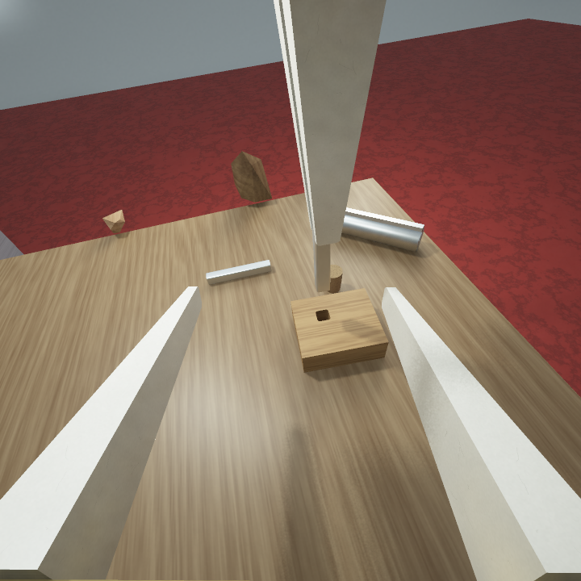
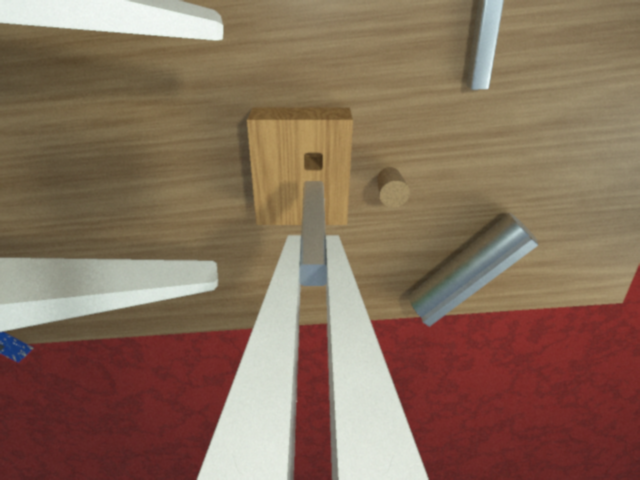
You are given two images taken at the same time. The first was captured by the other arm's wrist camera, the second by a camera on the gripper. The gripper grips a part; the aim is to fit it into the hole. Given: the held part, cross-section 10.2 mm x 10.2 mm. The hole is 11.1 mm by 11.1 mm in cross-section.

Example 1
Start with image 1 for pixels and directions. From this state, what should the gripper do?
It's lined up and straight, so push it straight in.

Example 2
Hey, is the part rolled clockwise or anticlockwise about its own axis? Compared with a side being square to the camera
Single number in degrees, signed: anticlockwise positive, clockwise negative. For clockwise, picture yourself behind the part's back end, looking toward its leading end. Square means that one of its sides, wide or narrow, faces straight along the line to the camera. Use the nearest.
12
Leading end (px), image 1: [322, 286]
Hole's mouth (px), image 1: [322, 315]
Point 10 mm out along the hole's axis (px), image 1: [322, 307]
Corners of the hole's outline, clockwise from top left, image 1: [315, 311], [327, 309], [330, 319], [317, 321]
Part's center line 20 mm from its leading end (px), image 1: [322, 267]
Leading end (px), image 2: [313, 190]
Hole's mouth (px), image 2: [313, 161]
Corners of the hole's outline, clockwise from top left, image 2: [303, 152], [323, 152], [322, 170], [303, 170]
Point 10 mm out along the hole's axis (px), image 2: [313, 168]
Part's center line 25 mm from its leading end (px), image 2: [313, 215]
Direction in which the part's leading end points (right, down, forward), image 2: [0.00, -0.56, 0.83]
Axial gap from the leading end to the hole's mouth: 36 mm
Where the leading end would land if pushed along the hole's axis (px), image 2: [313, 161]
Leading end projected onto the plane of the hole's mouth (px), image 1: [323, 315]
